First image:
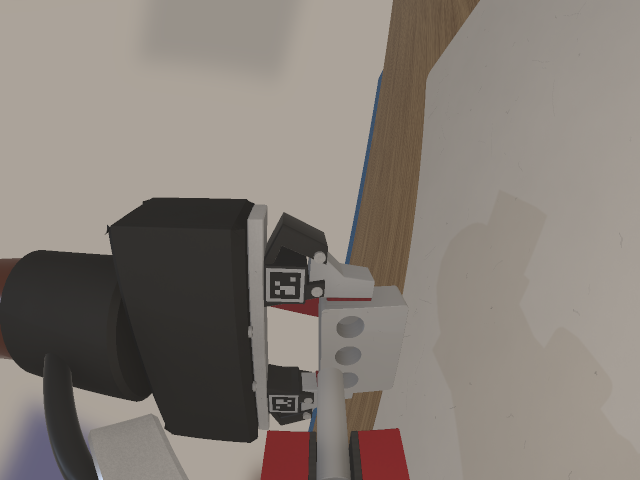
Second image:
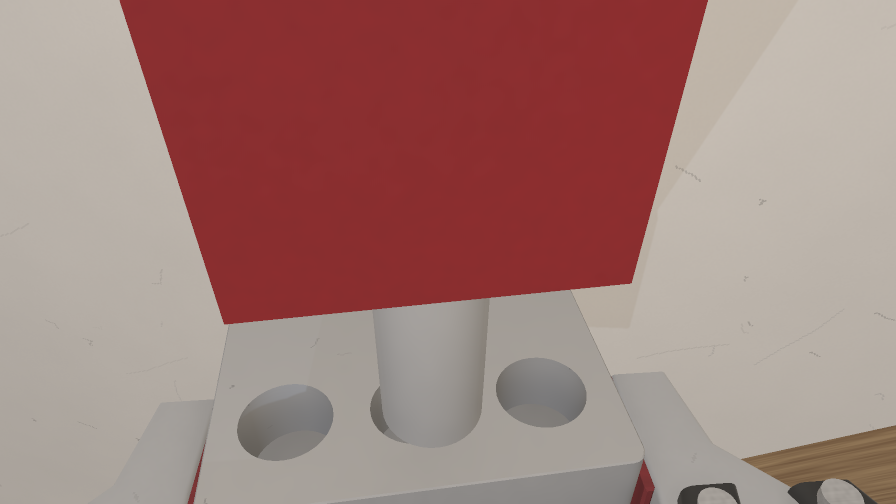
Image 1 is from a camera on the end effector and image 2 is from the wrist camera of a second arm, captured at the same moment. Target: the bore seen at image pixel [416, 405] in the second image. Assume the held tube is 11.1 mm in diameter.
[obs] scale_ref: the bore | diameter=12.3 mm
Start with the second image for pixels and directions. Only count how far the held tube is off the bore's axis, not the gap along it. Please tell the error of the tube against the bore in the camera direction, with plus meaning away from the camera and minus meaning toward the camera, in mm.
-9.1 mm
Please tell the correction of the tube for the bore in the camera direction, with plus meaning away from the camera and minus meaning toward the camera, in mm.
+9.1 mm
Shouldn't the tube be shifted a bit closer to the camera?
No
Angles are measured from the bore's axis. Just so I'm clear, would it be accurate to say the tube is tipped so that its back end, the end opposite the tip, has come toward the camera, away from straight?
Yes
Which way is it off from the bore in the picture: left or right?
Right
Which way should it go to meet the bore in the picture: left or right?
Left
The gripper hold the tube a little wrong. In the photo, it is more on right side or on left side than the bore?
Right side
